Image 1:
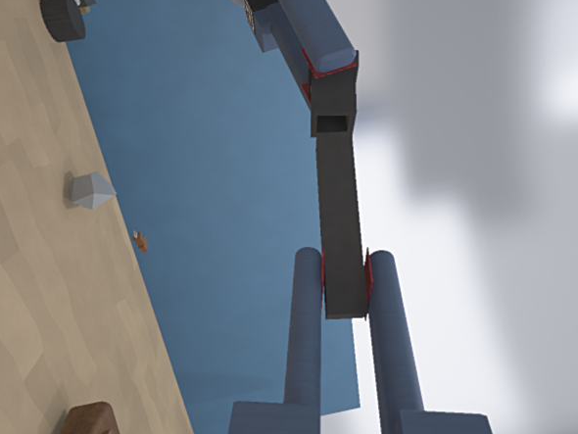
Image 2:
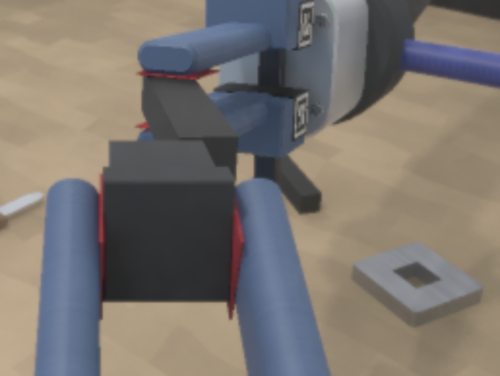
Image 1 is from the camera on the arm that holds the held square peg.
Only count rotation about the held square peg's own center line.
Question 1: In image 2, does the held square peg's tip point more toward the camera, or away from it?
toward
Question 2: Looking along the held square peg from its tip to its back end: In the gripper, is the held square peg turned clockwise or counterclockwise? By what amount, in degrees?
0°
